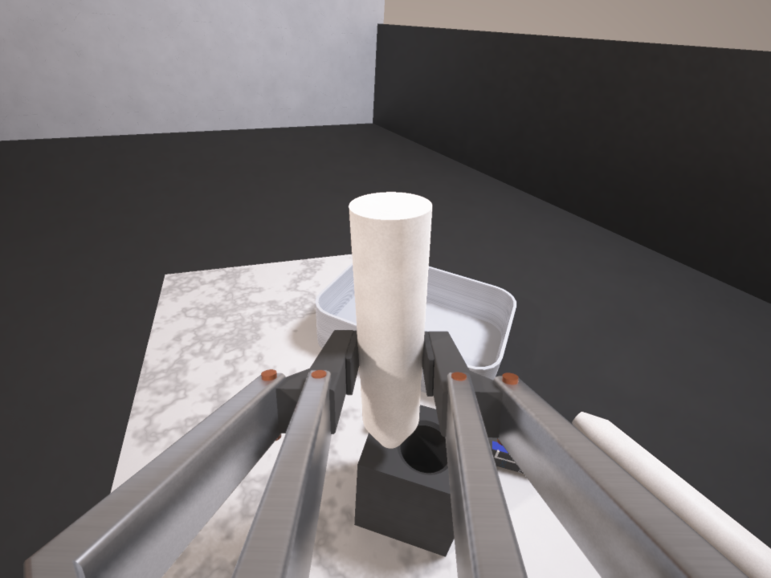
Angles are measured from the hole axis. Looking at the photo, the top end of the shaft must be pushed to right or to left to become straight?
right
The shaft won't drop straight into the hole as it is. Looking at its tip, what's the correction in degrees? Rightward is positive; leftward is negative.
-5°
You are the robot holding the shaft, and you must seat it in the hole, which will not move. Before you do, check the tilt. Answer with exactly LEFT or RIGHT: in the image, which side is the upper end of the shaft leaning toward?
LEFT
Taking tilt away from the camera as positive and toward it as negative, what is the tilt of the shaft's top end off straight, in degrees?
+3°
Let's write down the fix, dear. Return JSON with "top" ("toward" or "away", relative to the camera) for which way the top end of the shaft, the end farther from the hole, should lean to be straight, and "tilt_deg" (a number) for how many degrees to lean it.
{"top": "toward", "tilt_deg": 3}
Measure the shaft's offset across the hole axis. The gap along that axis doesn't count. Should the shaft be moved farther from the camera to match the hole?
Yes
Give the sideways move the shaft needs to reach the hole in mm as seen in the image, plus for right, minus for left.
+18.4 mm
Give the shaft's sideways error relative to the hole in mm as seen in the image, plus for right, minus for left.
-18.4 mm
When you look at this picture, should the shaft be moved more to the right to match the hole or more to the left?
right
